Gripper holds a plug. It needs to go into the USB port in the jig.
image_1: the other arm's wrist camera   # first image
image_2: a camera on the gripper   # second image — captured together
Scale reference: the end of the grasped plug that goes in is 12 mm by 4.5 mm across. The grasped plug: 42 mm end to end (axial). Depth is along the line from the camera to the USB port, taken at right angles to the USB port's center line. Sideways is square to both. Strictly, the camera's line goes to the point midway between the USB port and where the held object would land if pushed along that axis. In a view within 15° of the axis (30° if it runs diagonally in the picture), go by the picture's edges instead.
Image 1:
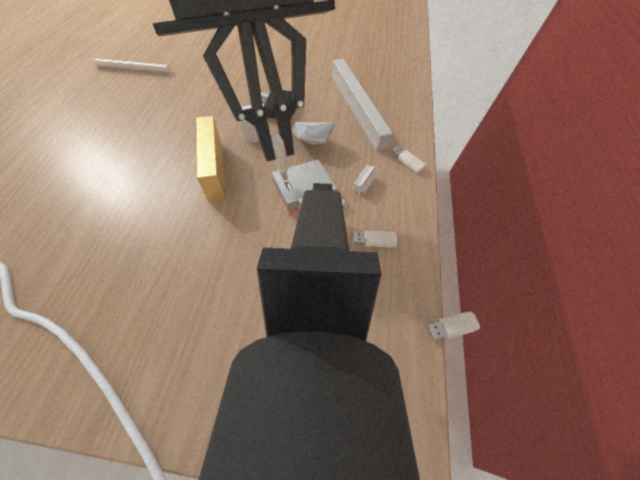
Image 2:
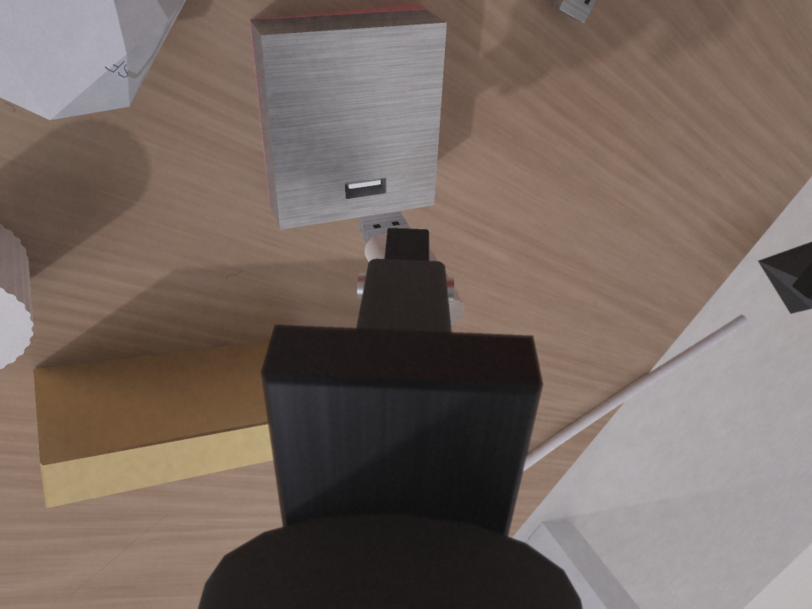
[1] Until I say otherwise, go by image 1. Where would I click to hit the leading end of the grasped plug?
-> (284, 176)

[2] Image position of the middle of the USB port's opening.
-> (288, 186)

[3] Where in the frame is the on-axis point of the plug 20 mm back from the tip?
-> (281, 160)

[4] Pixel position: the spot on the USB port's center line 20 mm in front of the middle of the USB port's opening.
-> (286, 170)

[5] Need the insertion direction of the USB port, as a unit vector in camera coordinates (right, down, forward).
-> [-0.02, 0.57, 0.82]

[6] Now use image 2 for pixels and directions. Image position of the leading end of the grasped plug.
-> (379, 220)

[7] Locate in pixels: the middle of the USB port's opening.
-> (365, 188)

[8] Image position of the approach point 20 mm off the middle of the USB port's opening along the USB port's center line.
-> (389, 221)

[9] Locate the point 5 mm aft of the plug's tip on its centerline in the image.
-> (385, 230)

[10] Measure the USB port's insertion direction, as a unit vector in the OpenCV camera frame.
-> [-0.35, -0.58, 0.73]

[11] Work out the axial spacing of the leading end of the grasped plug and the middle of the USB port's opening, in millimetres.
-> 13.4

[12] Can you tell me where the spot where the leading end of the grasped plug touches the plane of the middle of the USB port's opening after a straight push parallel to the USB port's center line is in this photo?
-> (364, 198)

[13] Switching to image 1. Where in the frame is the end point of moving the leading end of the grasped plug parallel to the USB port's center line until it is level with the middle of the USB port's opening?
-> (285, 186)

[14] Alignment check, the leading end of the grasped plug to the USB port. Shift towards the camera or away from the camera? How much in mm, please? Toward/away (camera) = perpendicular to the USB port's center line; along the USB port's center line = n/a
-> 0.5 mm away

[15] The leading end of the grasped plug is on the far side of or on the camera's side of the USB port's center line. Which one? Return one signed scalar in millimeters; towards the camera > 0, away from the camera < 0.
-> 0.5
